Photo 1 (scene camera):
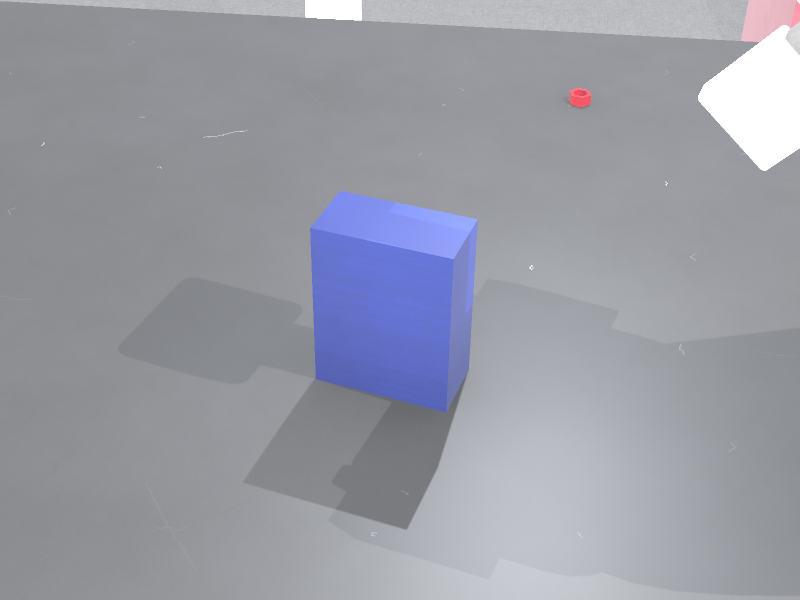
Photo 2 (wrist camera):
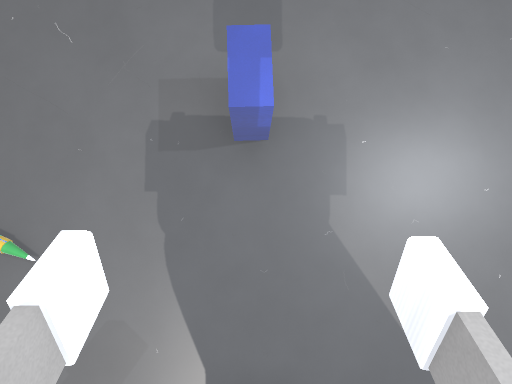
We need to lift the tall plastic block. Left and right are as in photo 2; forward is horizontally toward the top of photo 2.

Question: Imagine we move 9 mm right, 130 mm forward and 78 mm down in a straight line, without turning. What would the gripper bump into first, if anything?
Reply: Nothing
